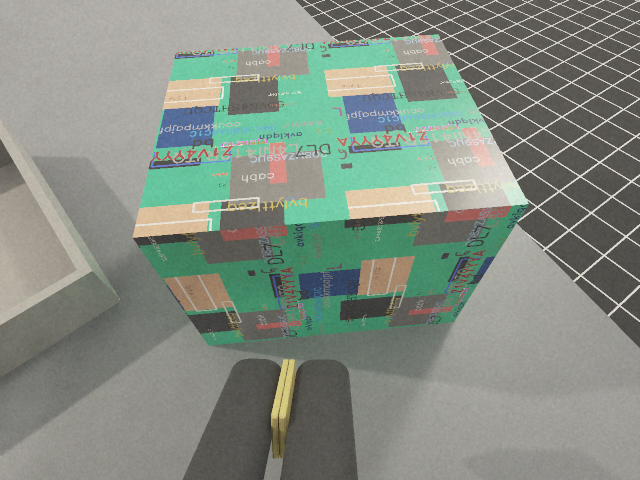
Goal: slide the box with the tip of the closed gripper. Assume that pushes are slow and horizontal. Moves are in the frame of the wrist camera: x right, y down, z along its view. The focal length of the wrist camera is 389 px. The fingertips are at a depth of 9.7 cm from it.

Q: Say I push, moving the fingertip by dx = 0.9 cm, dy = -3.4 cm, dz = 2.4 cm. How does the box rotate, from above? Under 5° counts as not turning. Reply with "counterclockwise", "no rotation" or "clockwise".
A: no rotation

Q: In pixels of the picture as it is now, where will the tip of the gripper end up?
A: [323, 239]

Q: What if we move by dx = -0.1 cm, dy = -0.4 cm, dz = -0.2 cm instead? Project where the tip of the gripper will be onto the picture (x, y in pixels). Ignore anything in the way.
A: [286, 365]

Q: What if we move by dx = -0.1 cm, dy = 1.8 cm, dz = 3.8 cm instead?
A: [296, 389]
